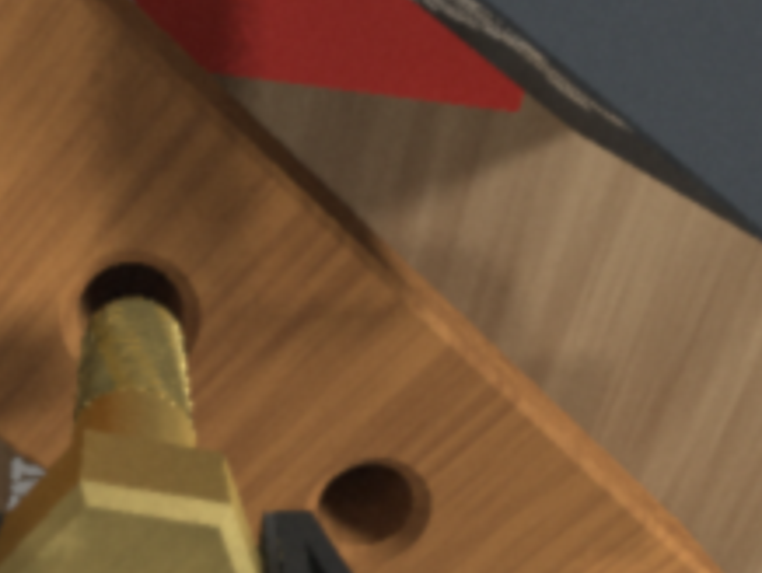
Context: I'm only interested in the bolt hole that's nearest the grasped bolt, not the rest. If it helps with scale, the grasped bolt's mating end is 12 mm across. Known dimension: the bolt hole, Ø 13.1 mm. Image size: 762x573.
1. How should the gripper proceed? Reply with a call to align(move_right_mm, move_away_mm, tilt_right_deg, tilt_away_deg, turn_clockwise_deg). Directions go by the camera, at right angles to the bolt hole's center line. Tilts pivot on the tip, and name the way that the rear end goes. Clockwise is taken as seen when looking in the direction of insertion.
align(-0.2, -0.4, 0, 0, 0)

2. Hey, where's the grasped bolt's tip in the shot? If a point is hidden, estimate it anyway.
[132, 346]

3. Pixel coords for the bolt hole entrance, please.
[130, 320]

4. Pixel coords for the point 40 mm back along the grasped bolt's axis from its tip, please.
[132, 530]

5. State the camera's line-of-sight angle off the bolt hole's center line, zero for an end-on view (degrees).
21 deg

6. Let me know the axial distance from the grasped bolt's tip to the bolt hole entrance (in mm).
7.3 mm

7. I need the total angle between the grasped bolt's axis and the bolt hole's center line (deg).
0 deg

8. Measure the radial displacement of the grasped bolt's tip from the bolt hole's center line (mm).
0.4 mm
